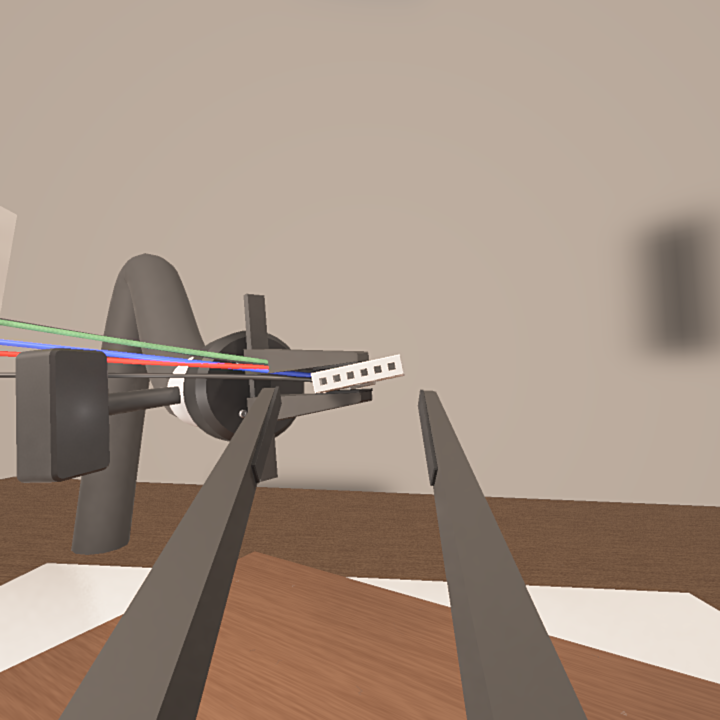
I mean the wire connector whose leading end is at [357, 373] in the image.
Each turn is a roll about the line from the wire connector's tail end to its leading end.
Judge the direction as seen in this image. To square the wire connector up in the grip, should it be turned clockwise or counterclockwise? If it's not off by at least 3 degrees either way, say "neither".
clockwise
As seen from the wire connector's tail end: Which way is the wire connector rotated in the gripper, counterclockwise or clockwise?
clockwise
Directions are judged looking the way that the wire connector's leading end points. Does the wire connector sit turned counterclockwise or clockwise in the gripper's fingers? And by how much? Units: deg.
7 degrees clockwise
